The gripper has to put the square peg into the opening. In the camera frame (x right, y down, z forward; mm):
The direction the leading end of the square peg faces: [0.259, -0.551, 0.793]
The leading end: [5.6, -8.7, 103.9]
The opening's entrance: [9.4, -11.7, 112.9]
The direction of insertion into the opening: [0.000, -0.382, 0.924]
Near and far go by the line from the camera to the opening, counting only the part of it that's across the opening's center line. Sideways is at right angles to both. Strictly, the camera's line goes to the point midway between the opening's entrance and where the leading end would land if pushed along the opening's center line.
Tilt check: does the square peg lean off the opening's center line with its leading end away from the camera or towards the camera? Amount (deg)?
9° towards
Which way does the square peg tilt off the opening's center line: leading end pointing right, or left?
Right
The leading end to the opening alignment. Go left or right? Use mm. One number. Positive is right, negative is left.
+4
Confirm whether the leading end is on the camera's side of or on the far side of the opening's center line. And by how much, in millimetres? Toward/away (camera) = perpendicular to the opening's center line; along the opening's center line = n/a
2 mm to the camera's side
